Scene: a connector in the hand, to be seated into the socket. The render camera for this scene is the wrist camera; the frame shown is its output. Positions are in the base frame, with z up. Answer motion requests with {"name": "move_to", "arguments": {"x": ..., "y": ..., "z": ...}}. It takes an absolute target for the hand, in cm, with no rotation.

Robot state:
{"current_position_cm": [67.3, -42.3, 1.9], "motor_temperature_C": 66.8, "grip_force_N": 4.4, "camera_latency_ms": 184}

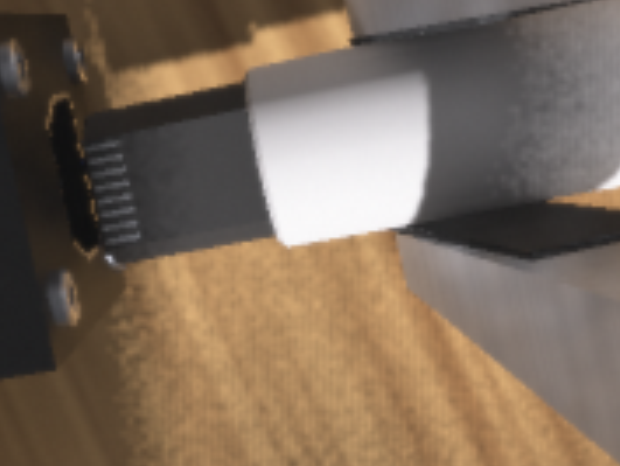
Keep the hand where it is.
{"name": "move_to", "arguments": {"x": 67.3, "y": -42.3, "z": 1.9}}
